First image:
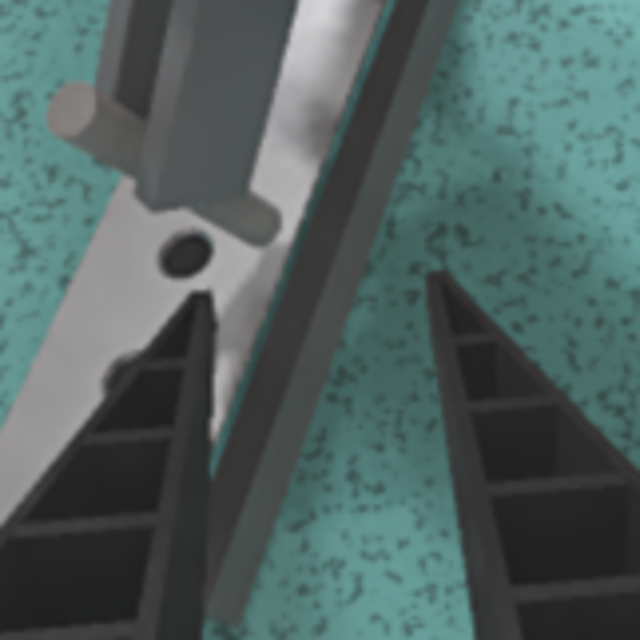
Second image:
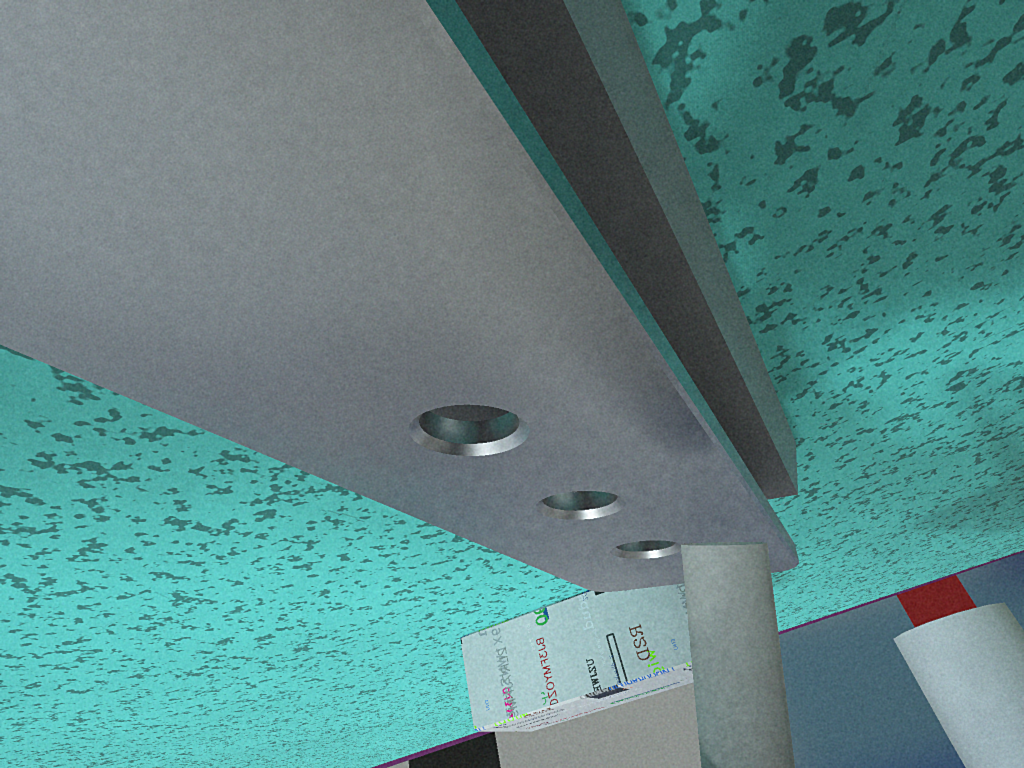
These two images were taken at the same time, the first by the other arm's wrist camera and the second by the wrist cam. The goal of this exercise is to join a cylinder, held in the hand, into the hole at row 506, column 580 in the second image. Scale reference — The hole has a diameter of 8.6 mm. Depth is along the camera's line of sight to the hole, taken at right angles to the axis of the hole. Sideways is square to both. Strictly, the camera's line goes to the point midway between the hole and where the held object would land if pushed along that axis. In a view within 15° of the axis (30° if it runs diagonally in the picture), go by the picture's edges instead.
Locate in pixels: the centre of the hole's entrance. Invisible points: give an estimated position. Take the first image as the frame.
(185, 253)
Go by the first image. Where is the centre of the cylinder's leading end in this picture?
(261, 225)
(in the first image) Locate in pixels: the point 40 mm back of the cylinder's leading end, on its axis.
(103, 129)
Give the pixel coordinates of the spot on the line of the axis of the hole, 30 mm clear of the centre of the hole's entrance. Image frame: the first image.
(108, 148)
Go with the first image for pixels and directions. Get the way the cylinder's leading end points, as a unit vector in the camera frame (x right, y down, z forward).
[0.41, 0.29, 0.86]
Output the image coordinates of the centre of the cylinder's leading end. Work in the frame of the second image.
(723, 543)
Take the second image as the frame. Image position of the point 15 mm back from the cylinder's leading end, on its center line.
(742, 720)
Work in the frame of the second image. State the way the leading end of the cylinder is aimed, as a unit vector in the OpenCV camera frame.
[-0.03, -0.97, 0.23]
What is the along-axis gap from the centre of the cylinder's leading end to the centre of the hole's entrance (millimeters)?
7.3 mm
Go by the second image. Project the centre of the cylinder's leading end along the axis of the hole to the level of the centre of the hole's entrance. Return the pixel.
(709, 470)
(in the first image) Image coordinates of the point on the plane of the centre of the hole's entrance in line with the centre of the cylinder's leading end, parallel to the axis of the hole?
(276, 248)
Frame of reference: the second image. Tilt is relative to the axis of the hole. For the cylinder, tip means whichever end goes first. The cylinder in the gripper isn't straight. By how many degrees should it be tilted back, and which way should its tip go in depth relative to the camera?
16°, tip away from the camera
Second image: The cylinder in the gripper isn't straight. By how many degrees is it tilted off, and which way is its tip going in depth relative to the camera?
16°, tip toward the camera
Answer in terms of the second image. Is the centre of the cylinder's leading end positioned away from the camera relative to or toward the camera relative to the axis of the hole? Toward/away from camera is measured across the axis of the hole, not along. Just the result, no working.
toward
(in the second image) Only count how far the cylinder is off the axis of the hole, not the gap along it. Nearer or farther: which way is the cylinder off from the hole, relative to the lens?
Nearer
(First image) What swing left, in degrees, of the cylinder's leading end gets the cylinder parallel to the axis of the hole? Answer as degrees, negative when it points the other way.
16
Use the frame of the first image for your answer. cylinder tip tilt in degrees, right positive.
16
